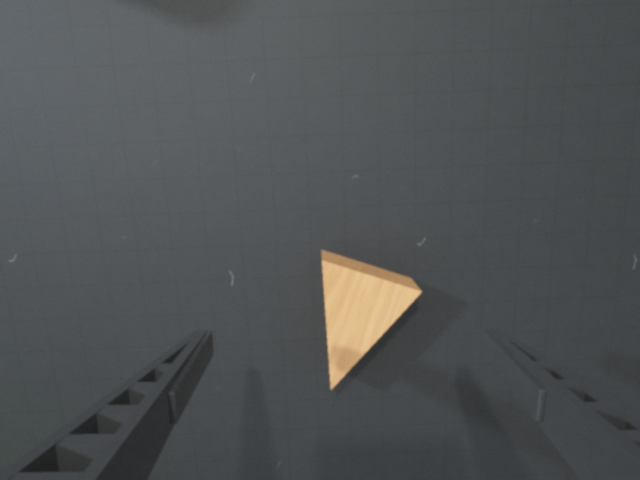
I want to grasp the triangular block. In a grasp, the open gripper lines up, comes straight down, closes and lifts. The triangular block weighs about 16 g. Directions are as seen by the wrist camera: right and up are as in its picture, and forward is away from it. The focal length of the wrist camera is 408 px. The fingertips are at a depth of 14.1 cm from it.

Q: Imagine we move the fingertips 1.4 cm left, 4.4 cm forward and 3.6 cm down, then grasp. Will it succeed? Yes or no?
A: No

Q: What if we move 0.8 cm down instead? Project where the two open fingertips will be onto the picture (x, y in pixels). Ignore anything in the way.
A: [213, 364] and [479, 362]

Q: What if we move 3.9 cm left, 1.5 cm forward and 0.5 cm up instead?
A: [120, 319] and [361, 318]

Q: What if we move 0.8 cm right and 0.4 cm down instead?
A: [235, 354] and [501, 353]
